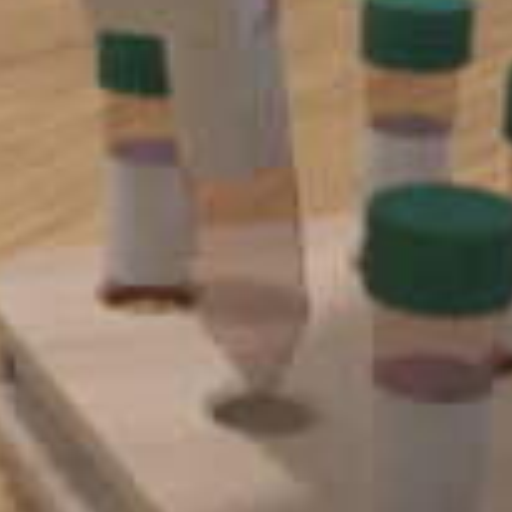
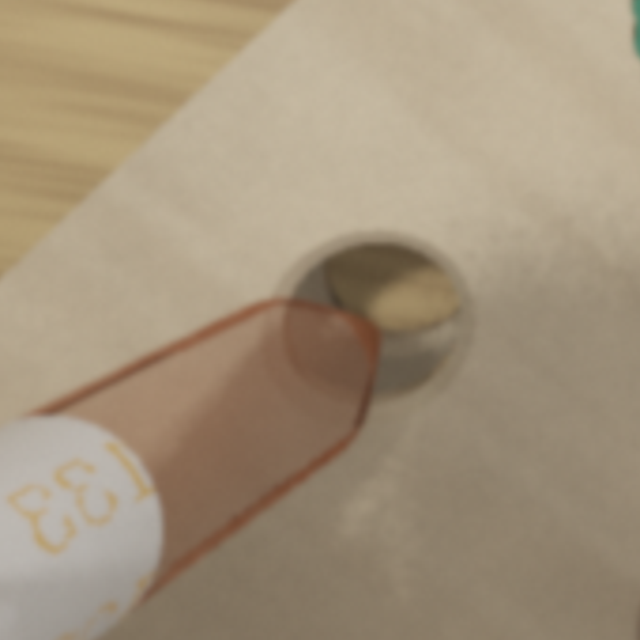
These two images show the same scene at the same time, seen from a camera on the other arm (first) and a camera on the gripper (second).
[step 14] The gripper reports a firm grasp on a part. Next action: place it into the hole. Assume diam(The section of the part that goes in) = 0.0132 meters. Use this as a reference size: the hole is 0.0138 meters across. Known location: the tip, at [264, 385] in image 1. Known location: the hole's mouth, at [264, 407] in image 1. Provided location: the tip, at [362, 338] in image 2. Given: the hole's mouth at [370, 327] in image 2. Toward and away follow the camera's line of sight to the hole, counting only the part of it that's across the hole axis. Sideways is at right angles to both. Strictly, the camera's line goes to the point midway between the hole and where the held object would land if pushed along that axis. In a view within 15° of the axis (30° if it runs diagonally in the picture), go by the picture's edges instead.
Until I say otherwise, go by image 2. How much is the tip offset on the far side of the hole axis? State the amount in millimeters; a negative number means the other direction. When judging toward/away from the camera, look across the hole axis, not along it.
0.0
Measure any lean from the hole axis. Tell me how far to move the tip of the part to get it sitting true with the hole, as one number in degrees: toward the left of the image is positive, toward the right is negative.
16.1°
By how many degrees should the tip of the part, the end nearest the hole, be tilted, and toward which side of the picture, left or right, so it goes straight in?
16.1° to the left
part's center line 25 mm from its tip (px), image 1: [246, 230]
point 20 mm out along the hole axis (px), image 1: [271, 264]
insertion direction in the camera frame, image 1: [-0.01, 0.93, 0.38]
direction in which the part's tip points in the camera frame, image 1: [0.14, 0.78, 0.61]
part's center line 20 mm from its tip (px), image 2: [219, 425]
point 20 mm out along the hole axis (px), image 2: [325, 412]
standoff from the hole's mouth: 3.2 mm
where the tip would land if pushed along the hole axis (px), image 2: [368, 326]
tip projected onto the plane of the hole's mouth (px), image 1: [263, 407]
